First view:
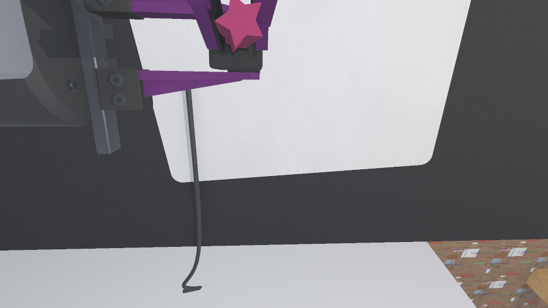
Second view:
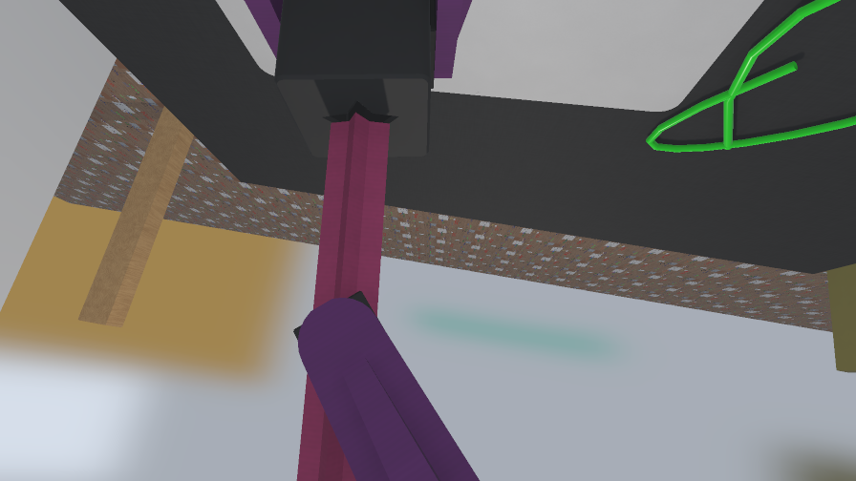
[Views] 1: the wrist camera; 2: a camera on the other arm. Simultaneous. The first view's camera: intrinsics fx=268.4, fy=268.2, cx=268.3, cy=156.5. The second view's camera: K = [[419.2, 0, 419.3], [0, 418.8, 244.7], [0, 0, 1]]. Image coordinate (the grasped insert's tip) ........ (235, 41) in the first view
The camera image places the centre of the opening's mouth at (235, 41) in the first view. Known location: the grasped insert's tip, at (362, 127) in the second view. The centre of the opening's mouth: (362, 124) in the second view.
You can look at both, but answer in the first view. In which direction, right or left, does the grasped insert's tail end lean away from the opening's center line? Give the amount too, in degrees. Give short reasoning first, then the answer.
Tip at (235, 41)
50 mm back along its center line: (239, 26)
If it were straight, that would be at (214, 10)
The difference has a component of 24.3 px right
At about 5.0 px/mm, that's 24.3 / 5.0 = 4.9 mm
Its tail end leans asin(4.9 / 50) = 6° that way, so its tip points left
Answer: 6° right
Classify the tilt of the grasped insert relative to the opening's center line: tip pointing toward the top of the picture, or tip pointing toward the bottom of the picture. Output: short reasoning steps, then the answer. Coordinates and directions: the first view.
Tip at (235, 41)
50 mm back along its center line: (239, 26)
If it were straight, that would be at (214, 10)
The difference has a component of 15.6 px toward the bottom of the picture
At about 5.51 px/mm, that's 15.6 / 5.51 = 2.8 mm
Its tail end leans asin(2.8 / 50) = 3° that way, so its tip points toward the top of the picture
Answer: up
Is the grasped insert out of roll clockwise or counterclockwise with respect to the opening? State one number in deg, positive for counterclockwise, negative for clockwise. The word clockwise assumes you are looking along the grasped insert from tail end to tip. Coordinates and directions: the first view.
3
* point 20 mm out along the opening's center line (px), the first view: (230, 33)
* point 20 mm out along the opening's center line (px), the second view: (357, 253)
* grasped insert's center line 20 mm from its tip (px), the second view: (351, 261)
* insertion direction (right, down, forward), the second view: [-0.01, -0.96, 0.29]
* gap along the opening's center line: 0.7 mm
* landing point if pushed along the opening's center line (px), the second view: (362, 124)
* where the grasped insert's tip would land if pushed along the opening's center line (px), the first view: (235, 41)
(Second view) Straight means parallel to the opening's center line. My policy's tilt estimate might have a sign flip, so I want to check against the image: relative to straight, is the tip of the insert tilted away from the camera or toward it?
The tip is tilted toward the camera.
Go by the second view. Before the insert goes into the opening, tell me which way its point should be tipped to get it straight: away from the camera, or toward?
Away
